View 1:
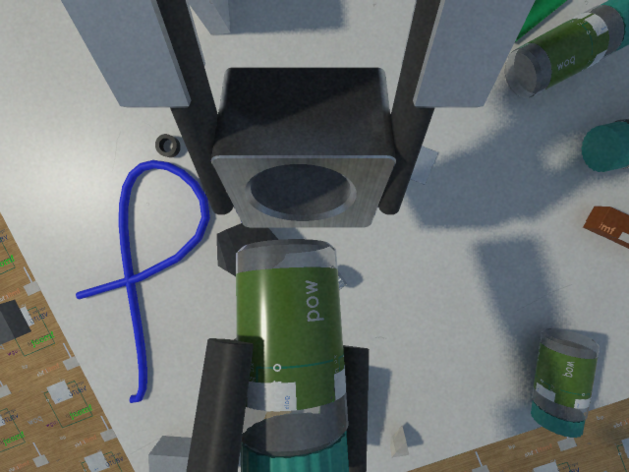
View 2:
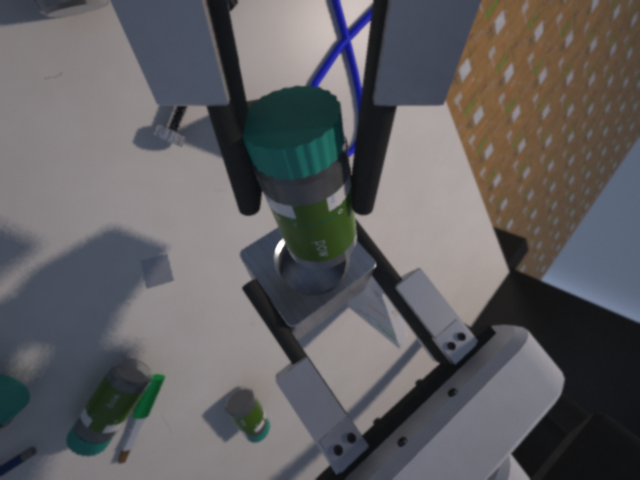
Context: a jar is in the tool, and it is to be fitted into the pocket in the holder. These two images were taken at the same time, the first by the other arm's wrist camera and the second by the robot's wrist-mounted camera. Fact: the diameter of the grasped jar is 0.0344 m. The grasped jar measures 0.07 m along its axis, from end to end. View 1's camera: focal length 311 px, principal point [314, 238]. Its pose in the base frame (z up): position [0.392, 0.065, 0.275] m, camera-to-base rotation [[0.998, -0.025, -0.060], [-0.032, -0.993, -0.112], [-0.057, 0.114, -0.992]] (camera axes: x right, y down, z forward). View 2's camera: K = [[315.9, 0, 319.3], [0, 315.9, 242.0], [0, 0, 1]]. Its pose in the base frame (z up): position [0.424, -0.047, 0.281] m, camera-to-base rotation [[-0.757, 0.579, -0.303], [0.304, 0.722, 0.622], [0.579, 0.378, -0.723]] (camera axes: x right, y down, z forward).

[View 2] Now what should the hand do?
Swing the jar's tail end 10° to the right and 7° toward the viewer, pivoting on its leading end. Move the jar 5.3 mm to the left. Then guide it straight in.
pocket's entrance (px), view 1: [300, 197]
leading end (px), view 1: [286, 247]
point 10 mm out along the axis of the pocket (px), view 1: [300, 220]
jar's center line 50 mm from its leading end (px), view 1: [292, 402]
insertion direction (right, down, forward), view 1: [0.00, -0.92, 0.38]
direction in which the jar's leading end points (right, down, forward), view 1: [-0.05, -0.98, 0.18]
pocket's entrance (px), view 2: [311, 259]
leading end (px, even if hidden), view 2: [322, 240]
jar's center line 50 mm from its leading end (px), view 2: [302, 164]
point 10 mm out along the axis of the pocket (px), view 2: [311, 251]
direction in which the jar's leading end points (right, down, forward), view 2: [0.15, 0.56, 0.82]
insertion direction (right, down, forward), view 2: [-0.01, 0.45, 0.89]
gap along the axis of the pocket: 21.5 mm
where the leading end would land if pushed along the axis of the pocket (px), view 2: [321, 258]
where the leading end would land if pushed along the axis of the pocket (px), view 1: [288, 193]
